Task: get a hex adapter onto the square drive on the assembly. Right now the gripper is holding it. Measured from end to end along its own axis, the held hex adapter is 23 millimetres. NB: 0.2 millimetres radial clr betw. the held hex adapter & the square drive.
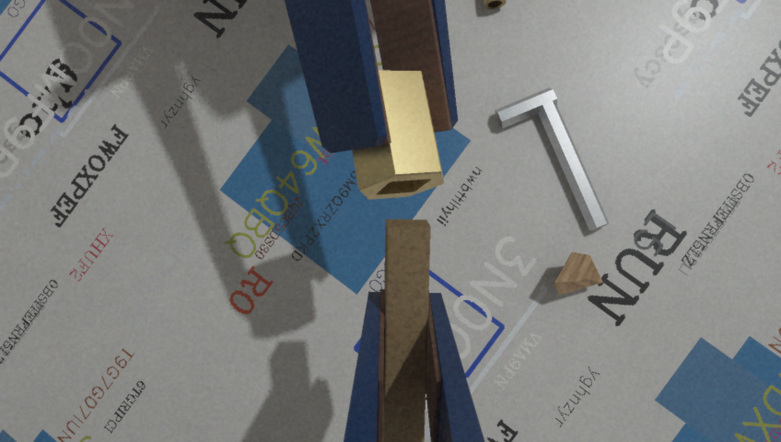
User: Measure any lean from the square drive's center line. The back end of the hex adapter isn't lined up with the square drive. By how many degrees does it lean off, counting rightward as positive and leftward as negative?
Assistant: -11°
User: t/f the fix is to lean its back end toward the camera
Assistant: true
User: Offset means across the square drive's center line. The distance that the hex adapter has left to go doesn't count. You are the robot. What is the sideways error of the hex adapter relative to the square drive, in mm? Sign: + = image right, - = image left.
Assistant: -1.1 mm
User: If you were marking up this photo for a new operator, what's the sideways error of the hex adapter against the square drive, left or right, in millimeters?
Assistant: Left, 1.1 mm
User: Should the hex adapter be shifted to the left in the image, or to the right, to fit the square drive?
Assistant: It should be shifted to the right.
